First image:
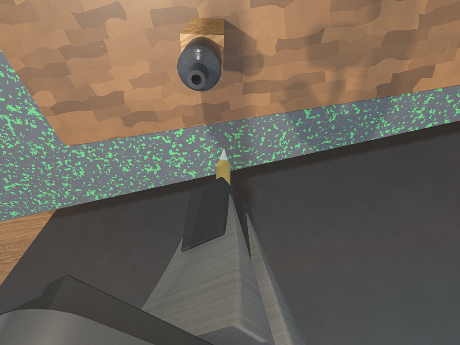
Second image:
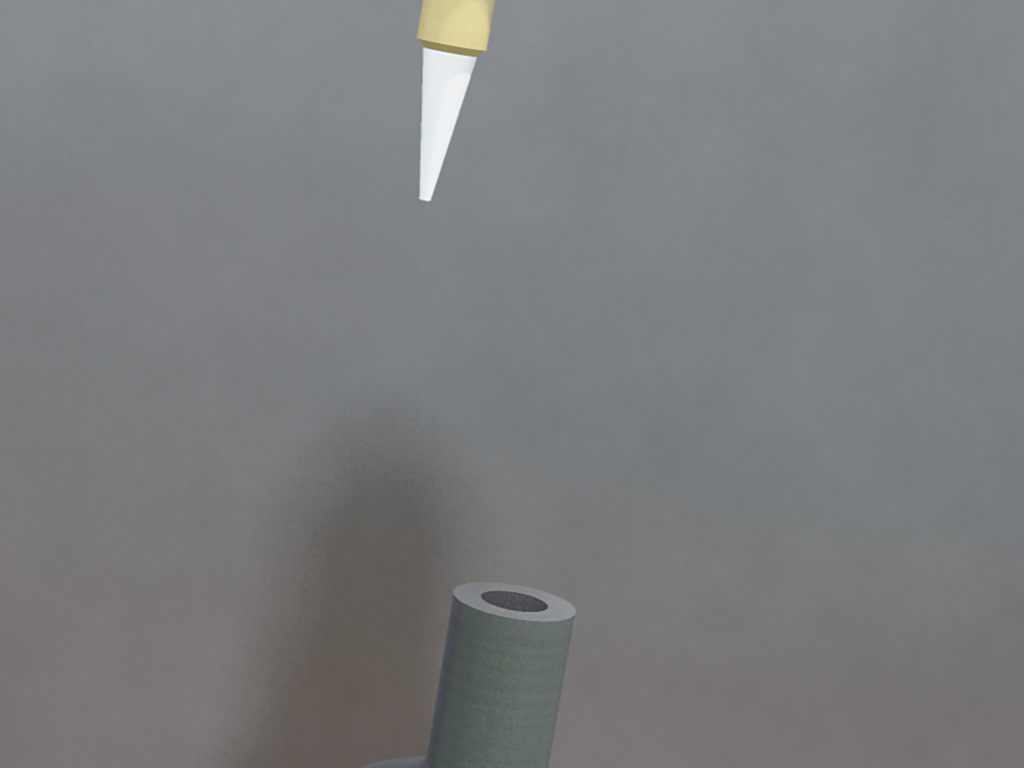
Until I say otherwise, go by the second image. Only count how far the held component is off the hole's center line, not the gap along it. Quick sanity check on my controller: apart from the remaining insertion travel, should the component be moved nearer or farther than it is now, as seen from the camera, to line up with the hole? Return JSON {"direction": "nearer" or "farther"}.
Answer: {"direction": "nearer"}
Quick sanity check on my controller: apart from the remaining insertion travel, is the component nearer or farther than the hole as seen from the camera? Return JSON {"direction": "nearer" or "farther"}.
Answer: {"direction": "farther"}
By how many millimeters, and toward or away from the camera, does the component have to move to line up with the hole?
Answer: 37 mm toward the camera.
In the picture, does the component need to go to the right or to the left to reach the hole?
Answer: It needs to go to the right.
